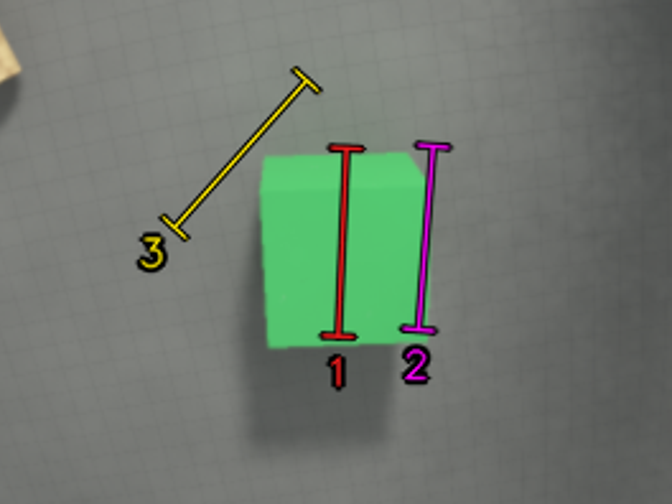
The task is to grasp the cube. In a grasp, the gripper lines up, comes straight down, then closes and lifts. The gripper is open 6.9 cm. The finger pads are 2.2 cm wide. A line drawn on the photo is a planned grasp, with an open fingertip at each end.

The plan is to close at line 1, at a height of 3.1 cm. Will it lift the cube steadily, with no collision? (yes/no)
yes
